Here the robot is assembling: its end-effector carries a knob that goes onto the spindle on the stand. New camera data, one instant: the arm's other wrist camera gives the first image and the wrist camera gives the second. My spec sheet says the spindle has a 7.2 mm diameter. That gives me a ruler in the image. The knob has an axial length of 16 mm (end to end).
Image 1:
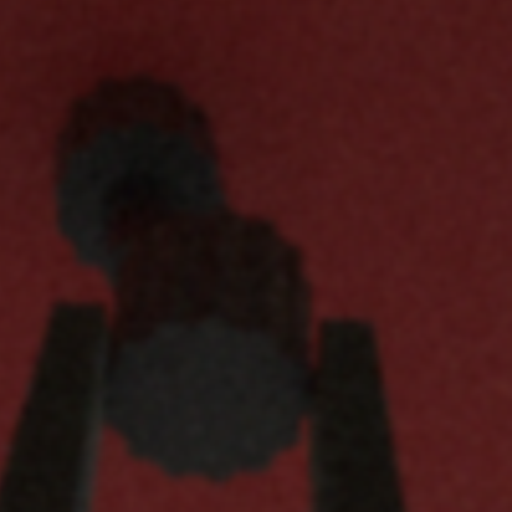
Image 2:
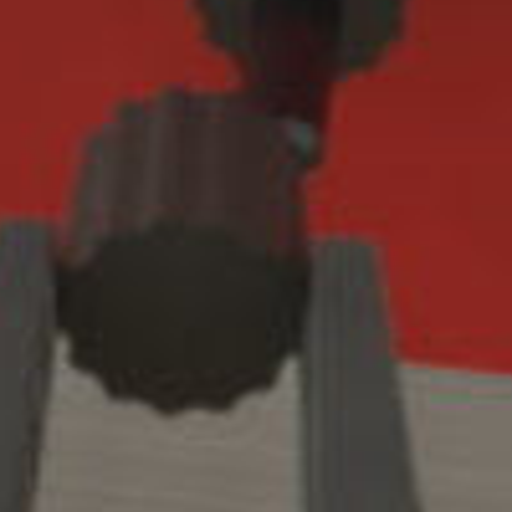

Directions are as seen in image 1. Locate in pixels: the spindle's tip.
[145, 276]

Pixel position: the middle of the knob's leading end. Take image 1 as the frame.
[213, 287]

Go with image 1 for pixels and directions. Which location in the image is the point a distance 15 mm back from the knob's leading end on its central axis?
[206, 397]

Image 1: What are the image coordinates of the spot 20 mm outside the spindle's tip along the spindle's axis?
[152, 381]

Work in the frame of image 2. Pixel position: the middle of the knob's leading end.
[189, 183]

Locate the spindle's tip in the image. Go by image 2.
[274, 162]

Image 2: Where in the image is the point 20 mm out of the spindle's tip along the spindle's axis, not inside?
[240, 376]

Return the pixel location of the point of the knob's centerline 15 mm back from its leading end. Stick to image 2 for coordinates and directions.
[180, 313]

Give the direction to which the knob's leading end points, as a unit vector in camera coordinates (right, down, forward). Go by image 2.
[0.07, -0.65, 0.76]

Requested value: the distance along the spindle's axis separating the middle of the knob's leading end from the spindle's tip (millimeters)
2.8 mm

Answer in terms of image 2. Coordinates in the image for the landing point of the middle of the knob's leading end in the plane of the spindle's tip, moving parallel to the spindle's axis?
[194, 155]

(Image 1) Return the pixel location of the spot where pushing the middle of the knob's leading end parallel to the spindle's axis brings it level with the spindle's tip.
[211, 274]

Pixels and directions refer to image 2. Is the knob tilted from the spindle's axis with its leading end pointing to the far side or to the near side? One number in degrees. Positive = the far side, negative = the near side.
12

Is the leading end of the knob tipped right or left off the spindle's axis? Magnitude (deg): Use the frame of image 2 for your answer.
Left, 5°

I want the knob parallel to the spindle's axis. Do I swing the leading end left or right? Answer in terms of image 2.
Right

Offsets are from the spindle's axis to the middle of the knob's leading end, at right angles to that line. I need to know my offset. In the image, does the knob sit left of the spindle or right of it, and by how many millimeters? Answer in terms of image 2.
Left of it, 5.8 mm

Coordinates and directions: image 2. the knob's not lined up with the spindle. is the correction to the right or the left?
to the right
